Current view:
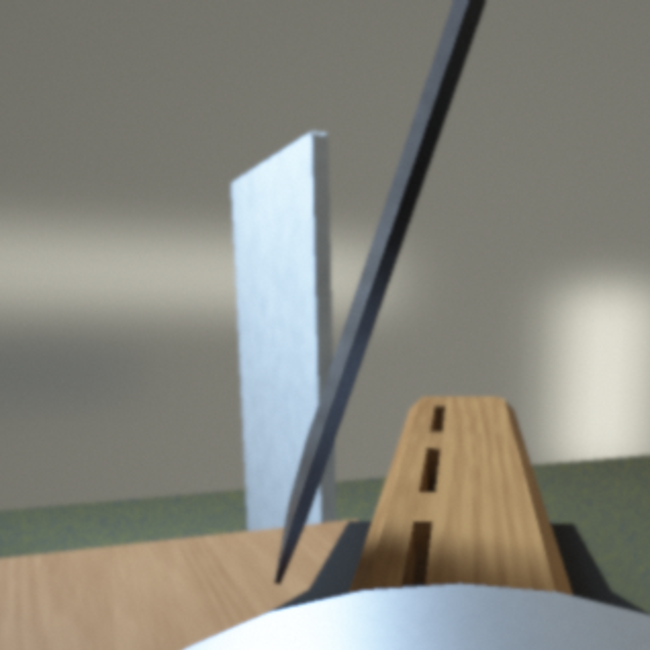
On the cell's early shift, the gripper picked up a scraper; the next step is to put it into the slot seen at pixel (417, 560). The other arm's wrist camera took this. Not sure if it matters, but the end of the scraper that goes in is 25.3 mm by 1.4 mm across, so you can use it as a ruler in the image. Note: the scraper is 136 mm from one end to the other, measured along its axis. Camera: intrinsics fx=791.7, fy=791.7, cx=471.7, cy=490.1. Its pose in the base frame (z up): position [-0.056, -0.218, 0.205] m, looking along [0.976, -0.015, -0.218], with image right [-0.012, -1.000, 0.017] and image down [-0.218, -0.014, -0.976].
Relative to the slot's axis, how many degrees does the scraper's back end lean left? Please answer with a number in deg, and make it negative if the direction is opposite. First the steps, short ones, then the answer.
Tip at (285, 538)
50 mm back along its center line: (434, 96)
If it were straight, that would be at (255, 58)
The difference has a component of 177.9 px right
At about 10.29 px/mm, that's 177.9 / 10.29 = 17.3 mm
Its back end leans asin(17.3 / 50) = 20° that way, so its tip points left
Final answer: -20
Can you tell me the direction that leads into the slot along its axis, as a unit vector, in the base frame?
[0.08, -0.01, -1.00]
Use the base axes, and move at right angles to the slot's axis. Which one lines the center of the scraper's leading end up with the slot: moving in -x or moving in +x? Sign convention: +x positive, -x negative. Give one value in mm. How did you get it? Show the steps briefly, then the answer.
Move right ≈ 14.8 mm, along [0.15, -0.99, 0.02]
Move away from the camera ≈ -6.4 mm, along [0.99, 0.15, 0.08]
x: 14.8 × 0.15 + -6.4 × 0.99 = -4.1 mm
Final answer: -4.1
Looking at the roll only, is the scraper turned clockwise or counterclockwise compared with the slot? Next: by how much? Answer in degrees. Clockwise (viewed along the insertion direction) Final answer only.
Counterclockwise, 9°
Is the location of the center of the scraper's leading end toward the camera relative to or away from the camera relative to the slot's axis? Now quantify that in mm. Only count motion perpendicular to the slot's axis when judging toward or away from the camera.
Away, 6.4 mm
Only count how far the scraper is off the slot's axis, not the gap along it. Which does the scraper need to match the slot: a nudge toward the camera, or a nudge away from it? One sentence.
It needs a nudge toward the camera.
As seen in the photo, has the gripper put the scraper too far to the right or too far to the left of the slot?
It has put it too far to the left.
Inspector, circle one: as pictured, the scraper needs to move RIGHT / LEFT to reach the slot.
Right
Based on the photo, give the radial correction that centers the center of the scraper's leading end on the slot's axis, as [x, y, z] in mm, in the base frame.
[-4.1, -15.6, -0.2]
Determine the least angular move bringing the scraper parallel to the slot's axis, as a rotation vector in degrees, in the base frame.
[-20, 0, -2]
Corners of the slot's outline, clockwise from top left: (413, 521), (432, 521), (422, 612), (396, 611)
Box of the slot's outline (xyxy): [396, 521, 432, 612]
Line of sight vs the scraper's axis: 66°
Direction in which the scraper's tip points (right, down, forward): [-0.36, 0.89, 0.27]
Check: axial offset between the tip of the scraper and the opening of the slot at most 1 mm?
Yes
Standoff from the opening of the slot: 0.9 mm
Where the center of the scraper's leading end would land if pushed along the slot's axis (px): (285, 545)
